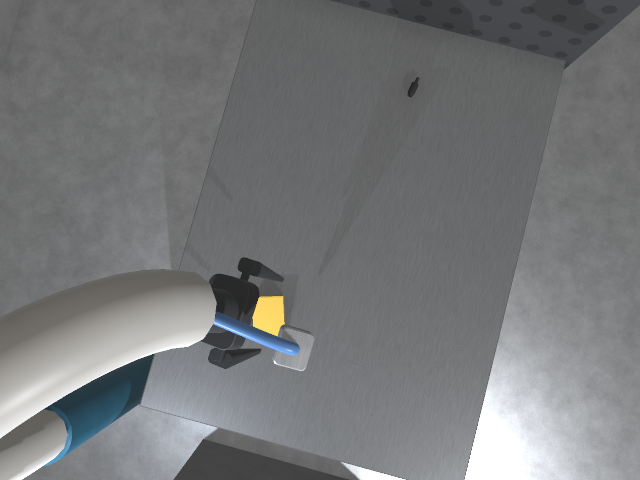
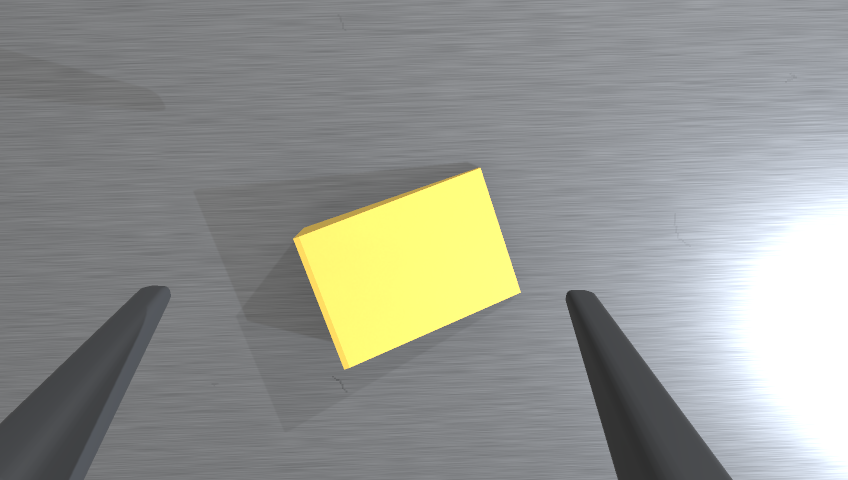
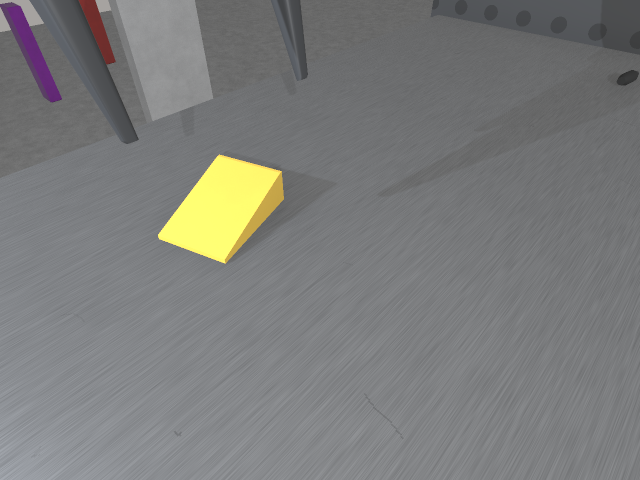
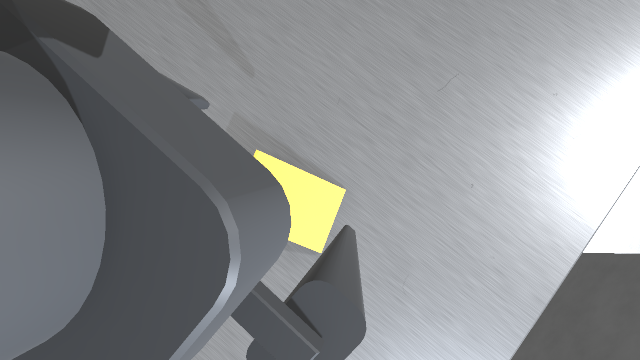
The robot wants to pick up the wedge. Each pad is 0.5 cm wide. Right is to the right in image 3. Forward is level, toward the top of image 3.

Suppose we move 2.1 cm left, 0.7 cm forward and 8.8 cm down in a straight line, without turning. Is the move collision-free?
No.
